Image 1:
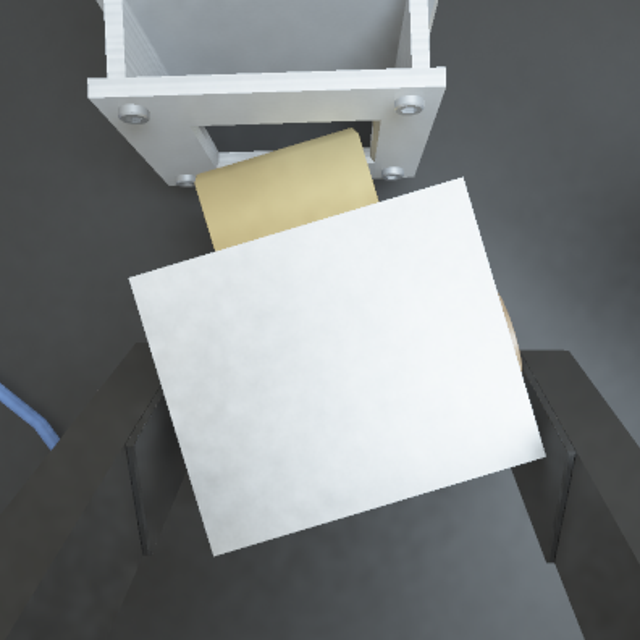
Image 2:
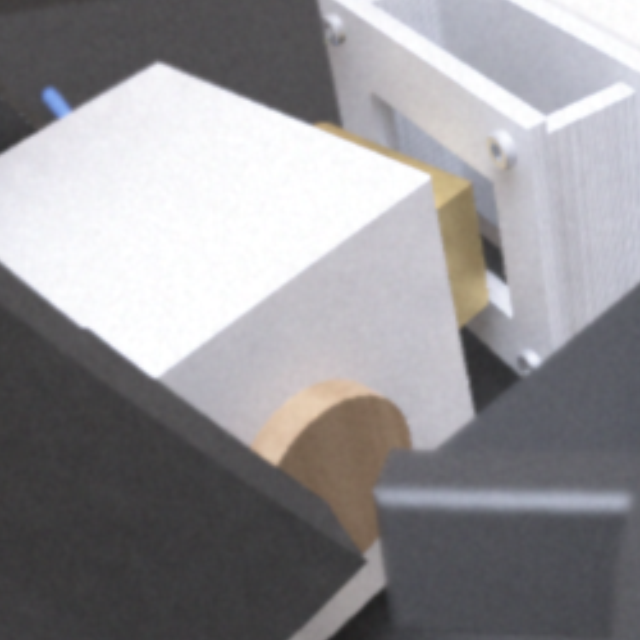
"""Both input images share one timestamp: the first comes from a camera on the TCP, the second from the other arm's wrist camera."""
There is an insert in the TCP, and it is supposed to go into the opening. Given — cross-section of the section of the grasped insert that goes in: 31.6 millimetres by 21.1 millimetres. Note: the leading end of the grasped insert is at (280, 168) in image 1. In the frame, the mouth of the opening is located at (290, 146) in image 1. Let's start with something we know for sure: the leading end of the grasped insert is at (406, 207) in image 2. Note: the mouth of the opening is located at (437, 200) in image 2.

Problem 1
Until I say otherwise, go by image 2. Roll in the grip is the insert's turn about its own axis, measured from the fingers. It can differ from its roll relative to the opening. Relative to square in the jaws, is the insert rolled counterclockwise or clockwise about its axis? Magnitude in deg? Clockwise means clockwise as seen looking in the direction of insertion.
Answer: 0.1 degrees counterclockwise
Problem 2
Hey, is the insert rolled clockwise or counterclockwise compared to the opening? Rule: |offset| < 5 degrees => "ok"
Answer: ok
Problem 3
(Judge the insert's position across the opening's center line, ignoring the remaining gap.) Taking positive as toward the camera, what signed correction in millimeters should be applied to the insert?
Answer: +2 mm
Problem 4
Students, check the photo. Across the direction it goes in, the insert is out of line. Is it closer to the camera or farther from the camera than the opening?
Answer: Farther
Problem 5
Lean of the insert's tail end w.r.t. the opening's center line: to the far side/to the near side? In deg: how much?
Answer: 11.8 degrees to the near side
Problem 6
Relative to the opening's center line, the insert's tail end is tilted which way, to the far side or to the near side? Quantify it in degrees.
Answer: 11.8 degrees to the near side
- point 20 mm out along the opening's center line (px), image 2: (321, 257)
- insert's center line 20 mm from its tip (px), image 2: (309, 278)
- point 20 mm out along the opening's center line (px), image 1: (295, 246)
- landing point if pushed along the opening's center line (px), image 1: (279, 147)
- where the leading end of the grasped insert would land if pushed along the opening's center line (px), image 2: (429, 196)
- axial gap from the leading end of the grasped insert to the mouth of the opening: 4 mm
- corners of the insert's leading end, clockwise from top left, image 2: (328, 123), (472, 181), (489, 294), (351, 229)
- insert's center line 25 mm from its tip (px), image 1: (316, 287)
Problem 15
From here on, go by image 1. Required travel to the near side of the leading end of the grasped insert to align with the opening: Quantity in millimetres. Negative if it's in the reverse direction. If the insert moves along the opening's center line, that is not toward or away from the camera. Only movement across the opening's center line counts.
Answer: +1
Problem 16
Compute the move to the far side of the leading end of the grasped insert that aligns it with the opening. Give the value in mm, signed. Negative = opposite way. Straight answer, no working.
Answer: -1
